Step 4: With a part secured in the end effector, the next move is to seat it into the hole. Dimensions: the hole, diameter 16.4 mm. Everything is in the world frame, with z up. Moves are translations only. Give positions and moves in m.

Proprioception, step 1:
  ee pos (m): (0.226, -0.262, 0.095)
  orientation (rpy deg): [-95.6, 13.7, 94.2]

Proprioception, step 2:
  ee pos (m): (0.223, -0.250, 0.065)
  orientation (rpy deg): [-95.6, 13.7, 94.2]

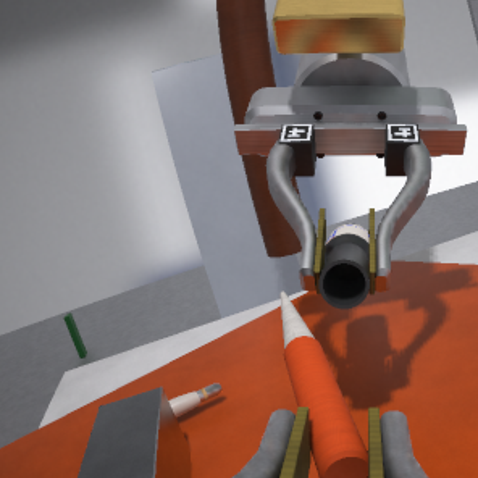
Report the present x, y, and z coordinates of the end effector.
(0.223, -0.250, 0.065)
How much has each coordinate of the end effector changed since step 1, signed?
(-0.003, 0.012, -0.030)
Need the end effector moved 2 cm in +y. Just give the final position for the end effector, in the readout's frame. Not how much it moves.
(0.223, -0.230, 0.065)
